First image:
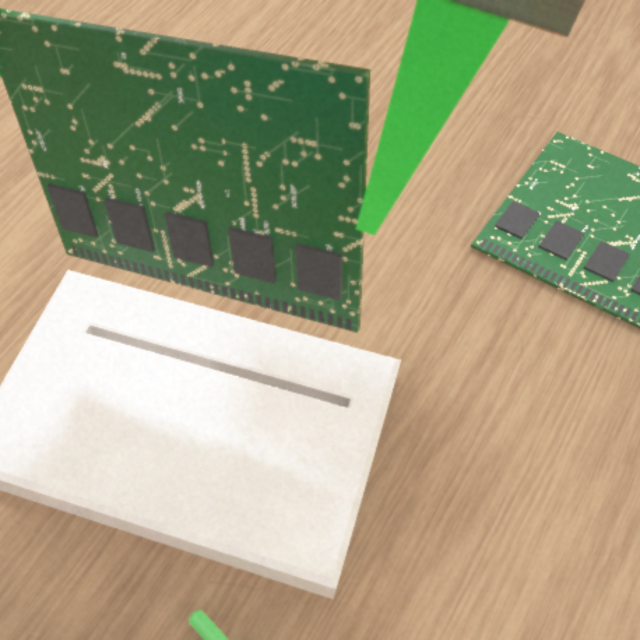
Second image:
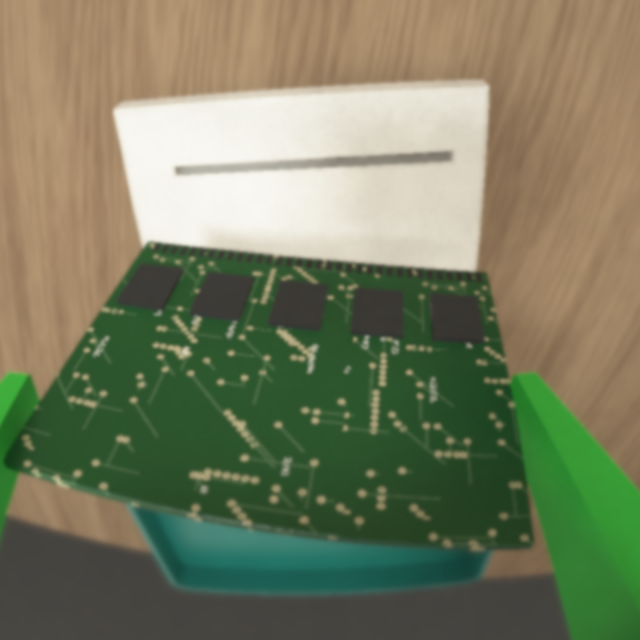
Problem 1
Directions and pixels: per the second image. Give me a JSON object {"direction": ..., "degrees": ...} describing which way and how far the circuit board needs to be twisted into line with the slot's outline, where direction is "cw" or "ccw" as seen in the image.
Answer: {"direction": "ccw", "degrees": 5}
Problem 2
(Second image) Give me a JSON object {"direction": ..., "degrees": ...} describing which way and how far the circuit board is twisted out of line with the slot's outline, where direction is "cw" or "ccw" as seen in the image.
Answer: {"direction": "cw", "degrees": 5}
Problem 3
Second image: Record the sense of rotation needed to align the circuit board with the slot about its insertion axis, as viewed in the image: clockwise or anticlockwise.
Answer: anticlockwise
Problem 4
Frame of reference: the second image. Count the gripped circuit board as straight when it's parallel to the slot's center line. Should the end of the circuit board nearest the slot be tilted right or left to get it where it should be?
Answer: left
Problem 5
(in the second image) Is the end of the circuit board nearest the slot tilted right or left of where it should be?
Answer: right
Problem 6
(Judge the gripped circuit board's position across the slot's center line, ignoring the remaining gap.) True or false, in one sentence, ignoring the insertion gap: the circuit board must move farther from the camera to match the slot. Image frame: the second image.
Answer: False, it must not move farther from the camera.
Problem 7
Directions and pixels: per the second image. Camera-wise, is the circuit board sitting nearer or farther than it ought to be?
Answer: farther
